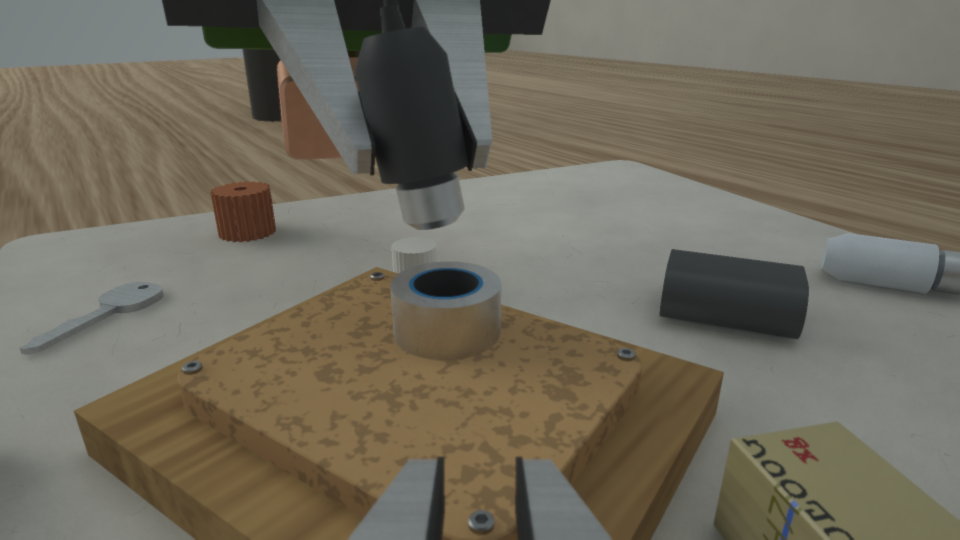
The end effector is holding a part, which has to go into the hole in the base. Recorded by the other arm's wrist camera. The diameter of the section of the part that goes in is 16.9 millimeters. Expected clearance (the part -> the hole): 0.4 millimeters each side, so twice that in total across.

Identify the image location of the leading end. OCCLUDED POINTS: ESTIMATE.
(436, 223)
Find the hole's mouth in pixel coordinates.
(446, 282)
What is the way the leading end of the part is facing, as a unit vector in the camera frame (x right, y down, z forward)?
[0.18, 0.93, 0.32]
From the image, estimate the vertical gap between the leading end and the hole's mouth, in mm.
14.5
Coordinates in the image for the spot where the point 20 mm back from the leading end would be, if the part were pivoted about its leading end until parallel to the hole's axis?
(433, 149)
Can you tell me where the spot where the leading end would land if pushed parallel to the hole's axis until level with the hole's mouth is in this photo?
(437, 272)
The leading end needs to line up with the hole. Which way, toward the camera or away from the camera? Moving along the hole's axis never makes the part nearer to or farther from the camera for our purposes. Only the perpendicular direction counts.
Toward
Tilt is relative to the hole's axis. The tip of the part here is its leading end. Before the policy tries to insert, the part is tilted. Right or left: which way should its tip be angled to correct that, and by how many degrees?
Left, 10.2 degrees
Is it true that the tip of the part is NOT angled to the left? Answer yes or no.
yes
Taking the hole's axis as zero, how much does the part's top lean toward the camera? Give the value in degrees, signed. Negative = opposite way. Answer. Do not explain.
-5.3
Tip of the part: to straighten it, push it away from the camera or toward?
Away
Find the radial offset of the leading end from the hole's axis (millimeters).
7.6
